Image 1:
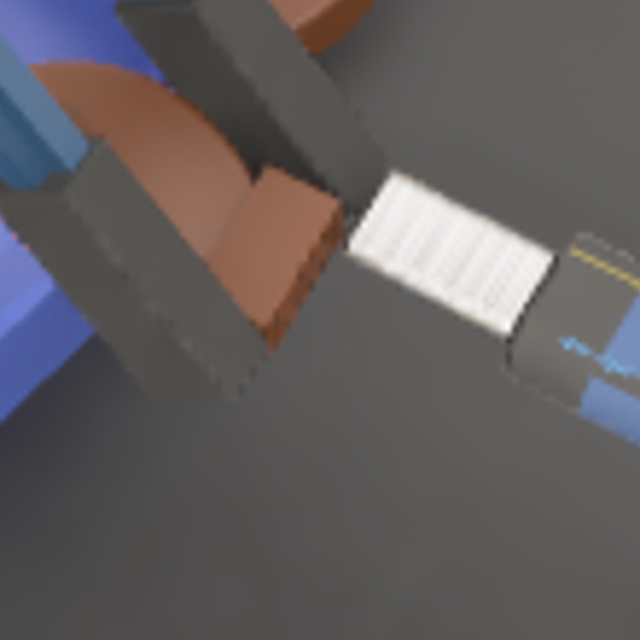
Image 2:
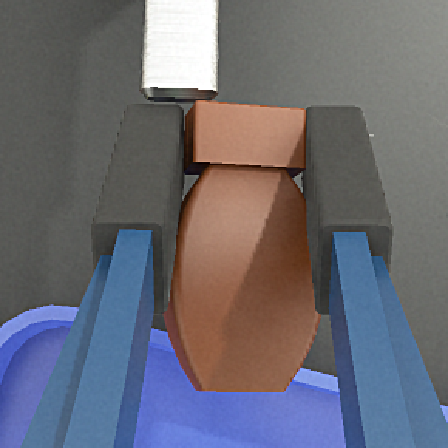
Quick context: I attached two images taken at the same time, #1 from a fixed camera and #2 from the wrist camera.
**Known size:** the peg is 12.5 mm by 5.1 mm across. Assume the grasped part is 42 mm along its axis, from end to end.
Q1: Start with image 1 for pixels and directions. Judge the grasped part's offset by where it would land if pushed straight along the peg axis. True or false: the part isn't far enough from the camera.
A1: True
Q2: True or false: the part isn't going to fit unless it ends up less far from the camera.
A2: False
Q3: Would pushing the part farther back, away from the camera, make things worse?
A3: No
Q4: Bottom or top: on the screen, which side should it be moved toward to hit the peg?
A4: top
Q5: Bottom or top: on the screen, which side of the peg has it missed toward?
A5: bottom
